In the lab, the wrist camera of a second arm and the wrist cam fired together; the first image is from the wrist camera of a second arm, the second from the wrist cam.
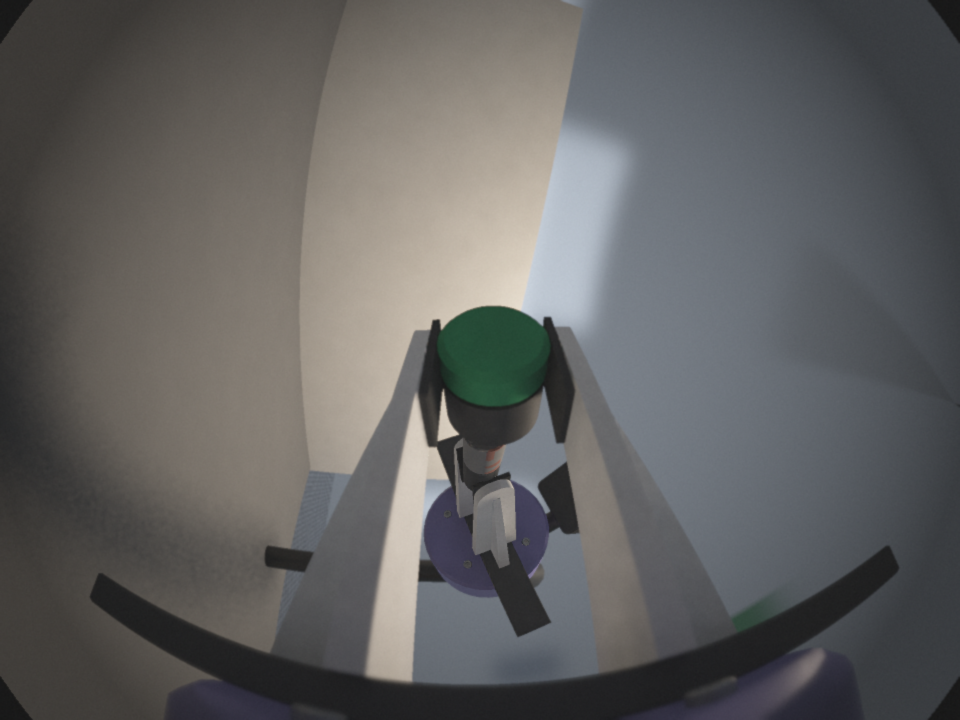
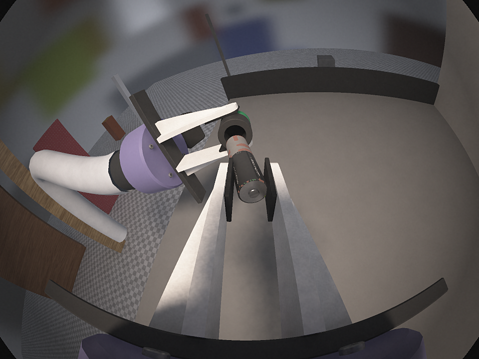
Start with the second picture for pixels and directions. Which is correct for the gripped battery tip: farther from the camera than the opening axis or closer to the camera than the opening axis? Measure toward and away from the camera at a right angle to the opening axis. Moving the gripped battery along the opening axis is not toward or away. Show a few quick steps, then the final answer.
The second picture: tip at (236, 144), opening at (235, 135)
The first picture: tip at (486, 430), opening at (492, 407)
Let g be the gap along the axis, d the offset away from the second picture's camera, and s the offset to the right in the second picture
s ≈ 1.0 mm
In the second picture it looks 6.3 mm out along the axis: 0.39 g + 0.92 d - 0.01 s = 6.3
In the first picture it looks 7.2 mm out along the axis: 0.59 g + 0.35 d - 0.73 s = 7.2
Solving: g = 12.5 mm, d = 1.6 mm
Answer: Farther
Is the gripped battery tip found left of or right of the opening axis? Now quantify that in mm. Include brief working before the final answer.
Tip at (236, 144), opening at (235, 135)
Gap along the axis ≈ 12.3 mm
Pushed straight in, it lands at (236, 137)
Its miss has a component of 1.3 px right
Scale that way ≈ 1.36 px/mm
Offset = 1.3 / 1.36 = 1.0 mm
Answer: 1.0 mm right
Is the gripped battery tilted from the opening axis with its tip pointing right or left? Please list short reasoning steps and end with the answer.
Tip at (236, 144)
50 mm back along its center line: (253, 192)
If it were straight, that would be at (236, 193)
The difference has a component of 17.0 px right
At about 2.22 px/mm, that's 17.0 / 2.22 = 7.7 mm
Its tail end leans asin(7.7 / 50) = 9° that way, so its tip points left
Answer: Left
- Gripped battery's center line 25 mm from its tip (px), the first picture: (482, 457)
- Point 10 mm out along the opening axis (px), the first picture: (492, 426)
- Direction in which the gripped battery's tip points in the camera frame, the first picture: [0.04, -0.58, -0.81]
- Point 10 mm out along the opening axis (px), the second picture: (235, 141)
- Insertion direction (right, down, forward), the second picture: [-0.01, -0.60, 0.80]
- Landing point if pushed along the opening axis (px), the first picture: (485, 406)
